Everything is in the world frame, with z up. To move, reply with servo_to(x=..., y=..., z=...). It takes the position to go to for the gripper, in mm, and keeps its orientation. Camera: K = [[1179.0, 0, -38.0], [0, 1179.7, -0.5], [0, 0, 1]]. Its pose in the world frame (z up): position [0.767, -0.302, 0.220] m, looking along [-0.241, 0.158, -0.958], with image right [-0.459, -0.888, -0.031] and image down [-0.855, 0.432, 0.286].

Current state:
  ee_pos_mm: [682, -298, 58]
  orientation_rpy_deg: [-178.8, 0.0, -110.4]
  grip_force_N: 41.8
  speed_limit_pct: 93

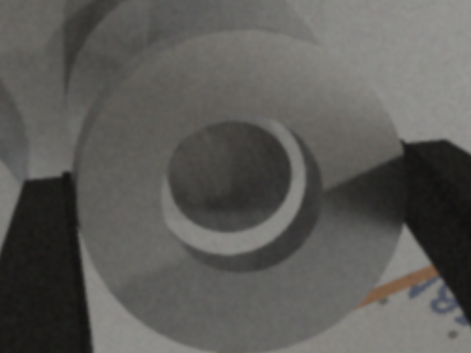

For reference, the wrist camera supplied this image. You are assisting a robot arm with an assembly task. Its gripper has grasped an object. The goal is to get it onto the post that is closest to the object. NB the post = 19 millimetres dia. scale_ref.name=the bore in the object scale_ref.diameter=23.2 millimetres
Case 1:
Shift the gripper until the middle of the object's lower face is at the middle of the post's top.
servo_to(x=680, y=-298, z=53)
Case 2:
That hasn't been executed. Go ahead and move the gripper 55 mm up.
servo_to(x=682, y=-298, z=113)
